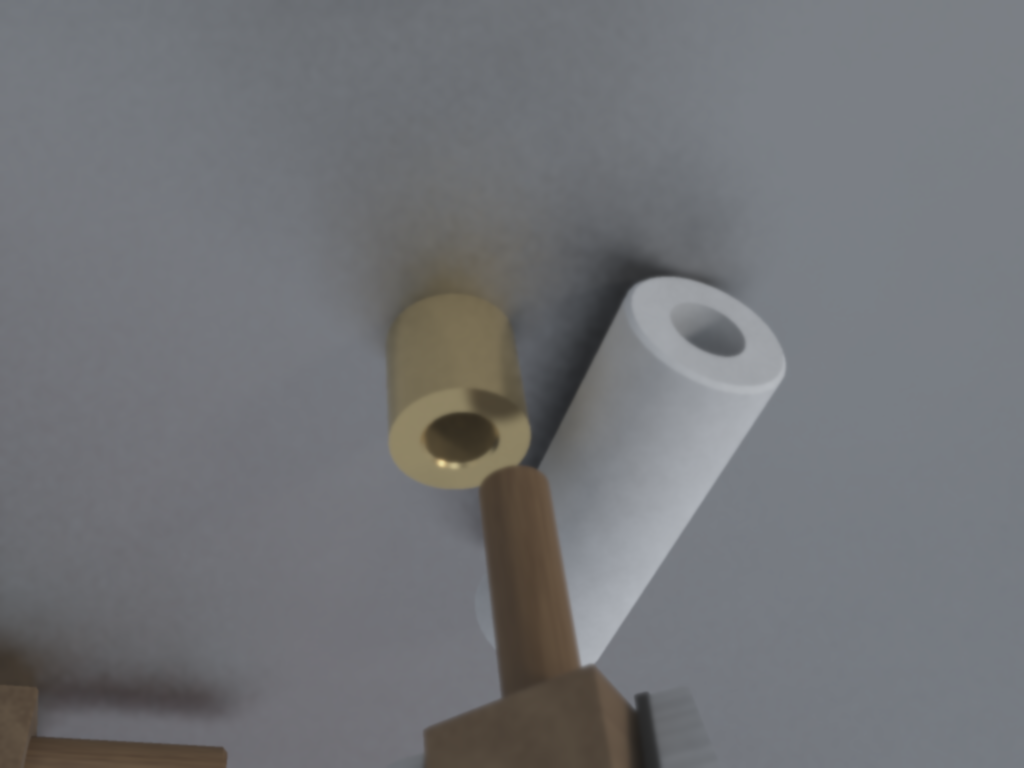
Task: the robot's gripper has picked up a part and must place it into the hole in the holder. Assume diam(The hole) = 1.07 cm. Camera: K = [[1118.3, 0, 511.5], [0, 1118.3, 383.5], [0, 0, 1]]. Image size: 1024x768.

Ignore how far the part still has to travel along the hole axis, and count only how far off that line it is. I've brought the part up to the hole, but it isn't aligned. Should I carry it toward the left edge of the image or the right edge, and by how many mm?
The left edge, 7.0 mm
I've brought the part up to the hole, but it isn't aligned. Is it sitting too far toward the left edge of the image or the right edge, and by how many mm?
The right edge, 7.0 mm
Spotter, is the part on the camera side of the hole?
No
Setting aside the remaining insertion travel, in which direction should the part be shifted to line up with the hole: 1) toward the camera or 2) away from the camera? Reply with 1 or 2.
1
